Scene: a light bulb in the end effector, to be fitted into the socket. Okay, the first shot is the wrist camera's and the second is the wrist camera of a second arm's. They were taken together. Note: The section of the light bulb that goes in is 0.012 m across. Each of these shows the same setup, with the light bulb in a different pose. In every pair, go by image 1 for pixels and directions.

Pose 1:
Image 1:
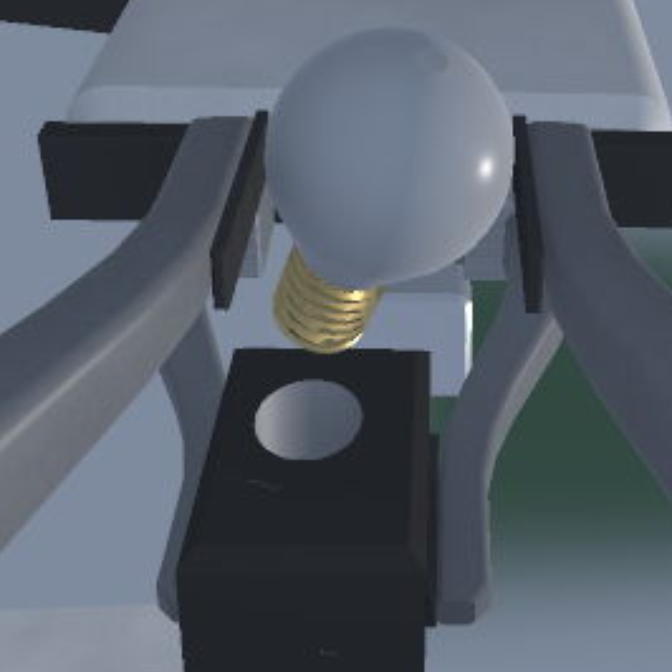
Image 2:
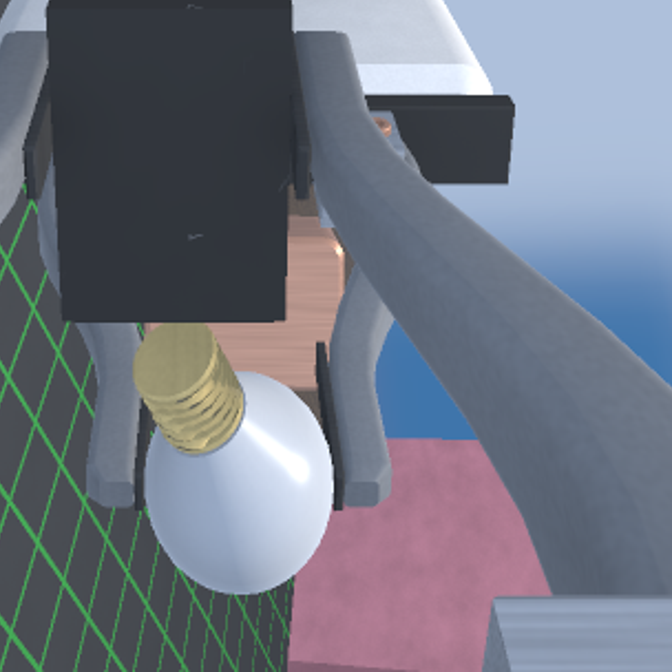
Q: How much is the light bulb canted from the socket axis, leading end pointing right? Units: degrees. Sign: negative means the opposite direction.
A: -17
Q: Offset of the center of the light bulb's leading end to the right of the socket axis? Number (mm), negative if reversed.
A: +2
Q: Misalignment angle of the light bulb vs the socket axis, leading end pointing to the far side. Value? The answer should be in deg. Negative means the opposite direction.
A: +14
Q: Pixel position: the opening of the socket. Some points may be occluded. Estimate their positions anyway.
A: (308, 418)

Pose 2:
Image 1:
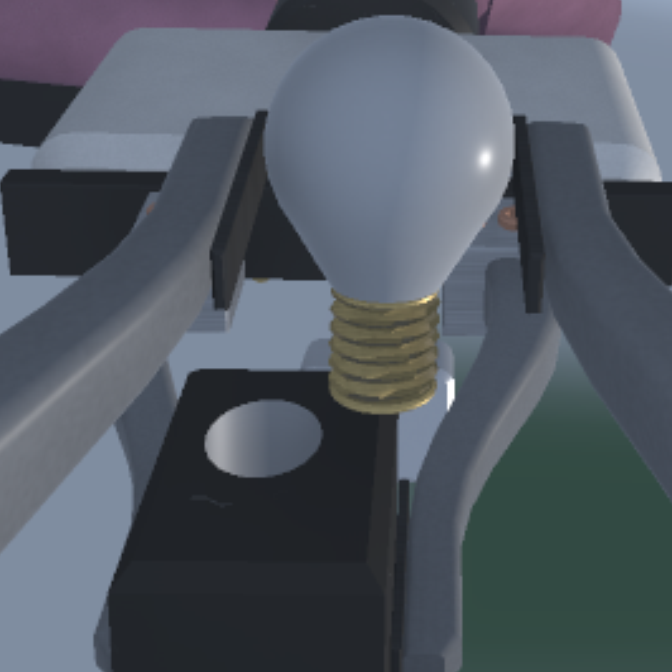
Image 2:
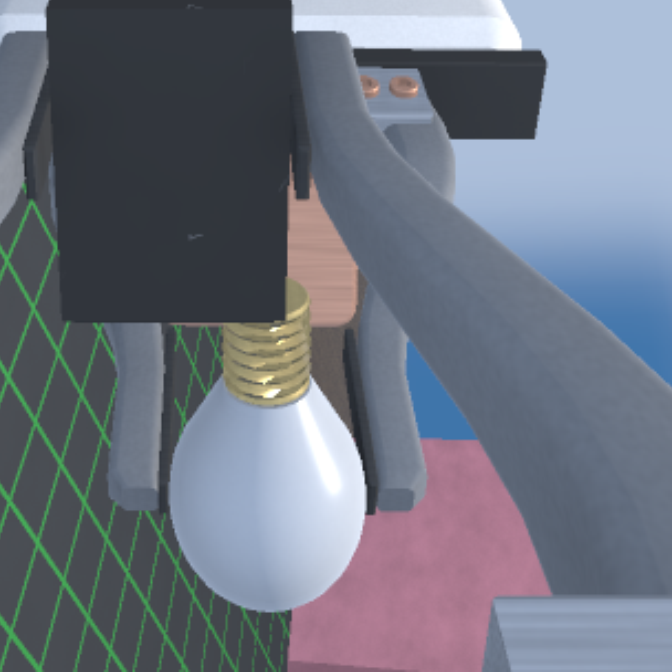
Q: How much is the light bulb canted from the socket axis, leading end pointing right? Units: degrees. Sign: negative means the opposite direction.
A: -2
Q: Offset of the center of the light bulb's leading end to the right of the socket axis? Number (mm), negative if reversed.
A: +13
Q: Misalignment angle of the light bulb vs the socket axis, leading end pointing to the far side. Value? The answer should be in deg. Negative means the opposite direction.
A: -10
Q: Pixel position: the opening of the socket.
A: (263, 436)

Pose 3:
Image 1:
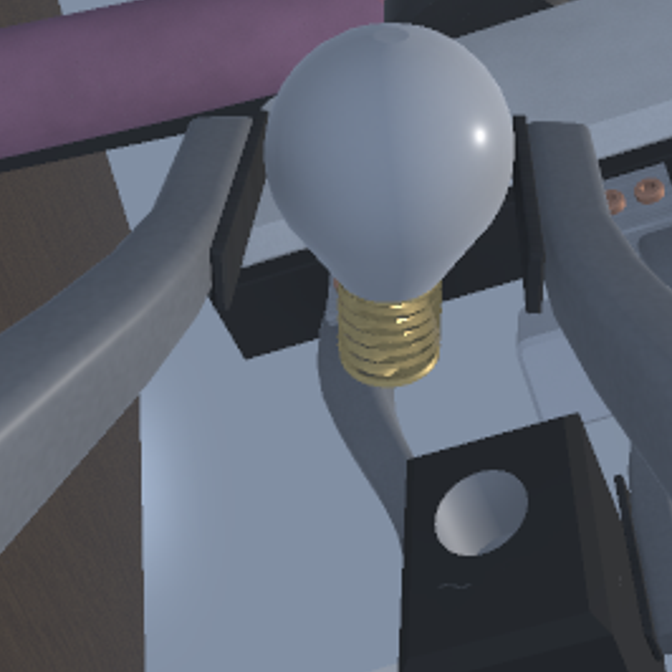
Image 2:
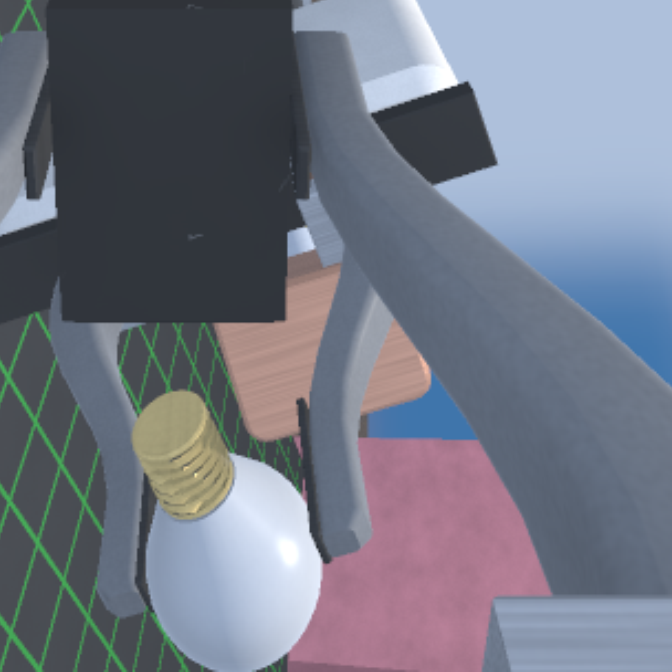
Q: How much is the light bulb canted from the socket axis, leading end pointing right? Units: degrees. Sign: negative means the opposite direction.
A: -19
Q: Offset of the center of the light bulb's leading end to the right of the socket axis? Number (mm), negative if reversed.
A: -2
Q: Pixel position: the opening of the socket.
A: (481, 511)

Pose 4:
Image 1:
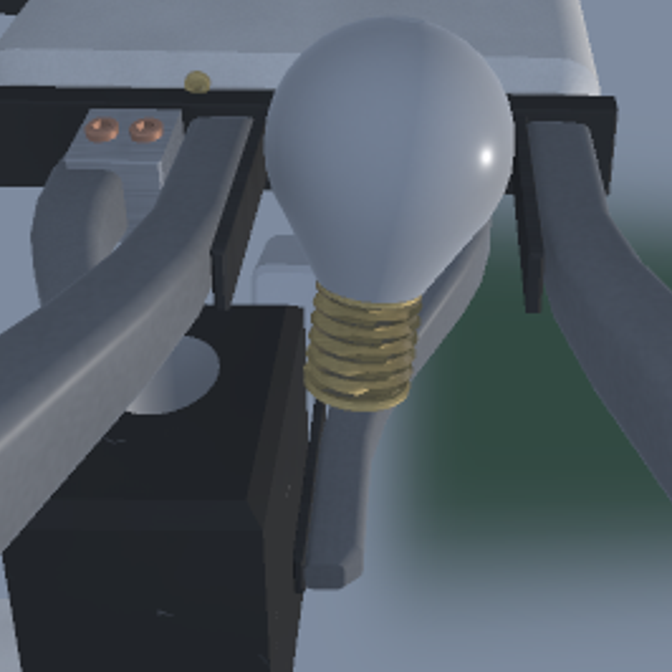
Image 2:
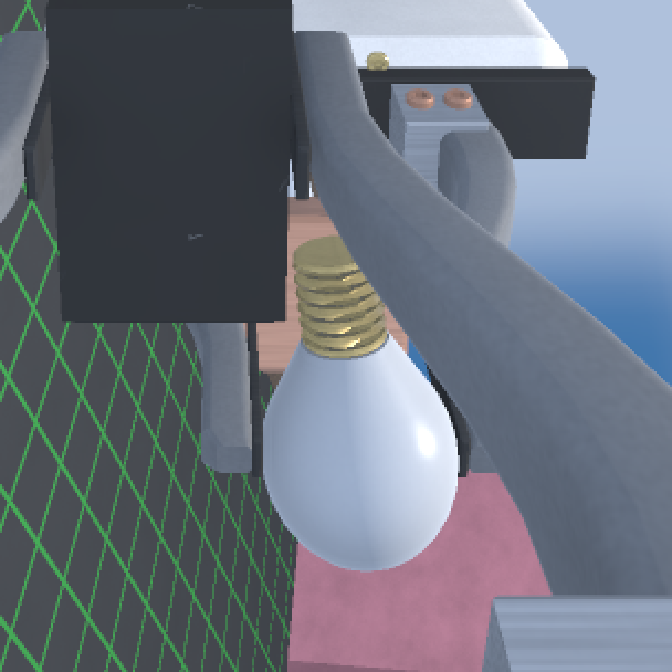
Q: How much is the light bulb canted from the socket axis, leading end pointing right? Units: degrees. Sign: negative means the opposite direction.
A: -10
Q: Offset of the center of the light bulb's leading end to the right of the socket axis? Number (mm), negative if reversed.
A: +21
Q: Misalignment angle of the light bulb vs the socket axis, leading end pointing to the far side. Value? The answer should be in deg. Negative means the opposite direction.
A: -15
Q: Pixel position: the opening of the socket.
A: (162, 372)

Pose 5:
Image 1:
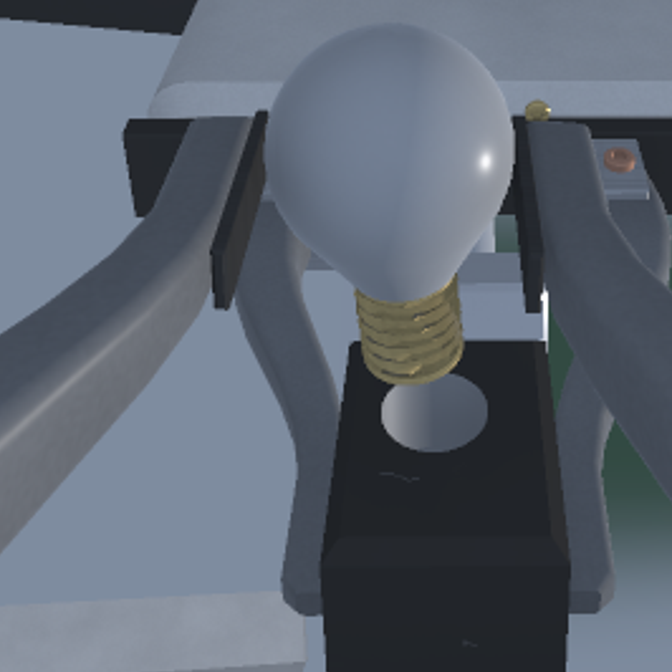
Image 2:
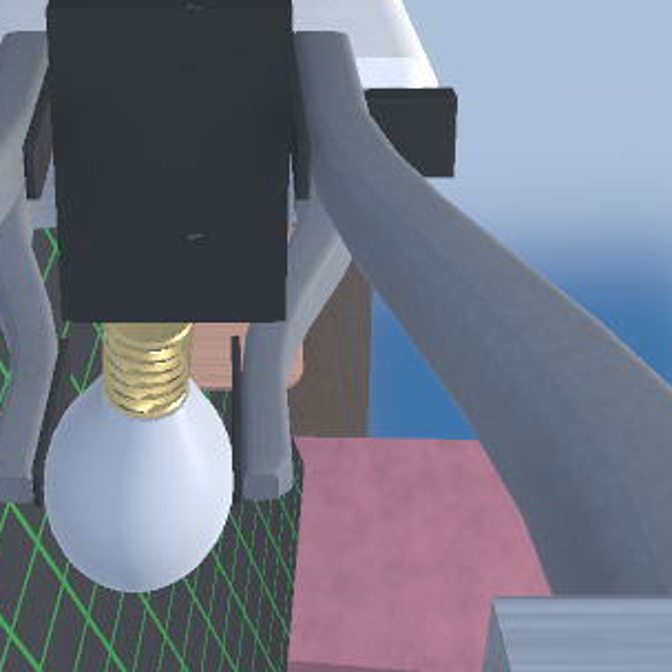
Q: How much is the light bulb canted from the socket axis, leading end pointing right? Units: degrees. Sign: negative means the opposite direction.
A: +4
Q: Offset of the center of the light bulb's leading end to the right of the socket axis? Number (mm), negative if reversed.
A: -2
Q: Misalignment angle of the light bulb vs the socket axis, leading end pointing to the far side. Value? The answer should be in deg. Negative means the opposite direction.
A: 0
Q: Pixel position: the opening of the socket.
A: (434, 410)

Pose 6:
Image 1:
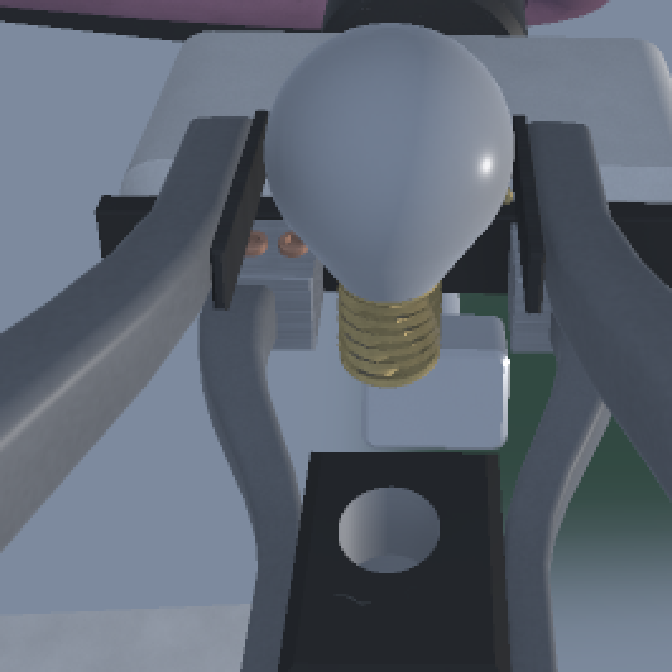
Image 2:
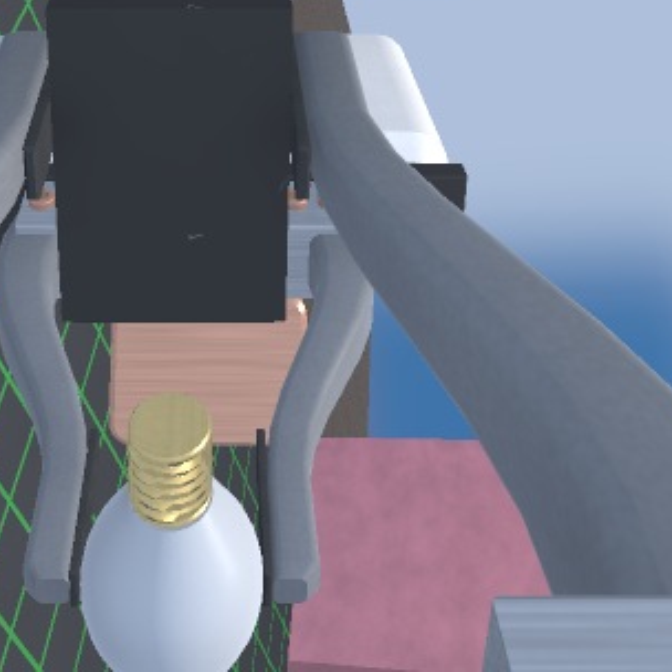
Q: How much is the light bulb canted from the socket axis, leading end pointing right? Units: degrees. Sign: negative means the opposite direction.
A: 0
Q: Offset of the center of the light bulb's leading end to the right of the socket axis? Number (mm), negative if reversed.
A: 0
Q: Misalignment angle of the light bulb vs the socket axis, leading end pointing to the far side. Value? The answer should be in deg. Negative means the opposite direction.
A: 0
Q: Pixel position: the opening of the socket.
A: (389, 528)
